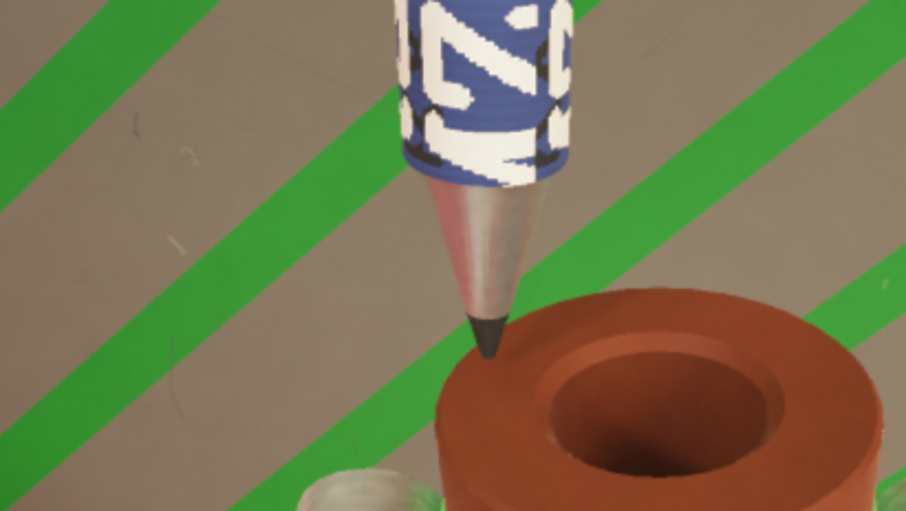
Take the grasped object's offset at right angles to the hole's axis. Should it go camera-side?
Yes.

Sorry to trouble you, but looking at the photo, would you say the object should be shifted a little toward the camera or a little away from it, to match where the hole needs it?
toward

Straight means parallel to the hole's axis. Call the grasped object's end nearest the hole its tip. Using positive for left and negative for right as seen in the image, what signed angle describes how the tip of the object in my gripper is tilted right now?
4.0°

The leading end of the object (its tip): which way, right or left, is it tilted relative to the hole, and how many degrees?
Left, 4.0°

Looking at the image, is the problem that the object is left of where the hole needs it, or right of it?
It's left of it.

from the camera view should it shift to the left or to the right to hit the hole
to the right

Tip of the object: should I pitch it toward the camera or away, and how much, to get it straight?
Away, 2.7°
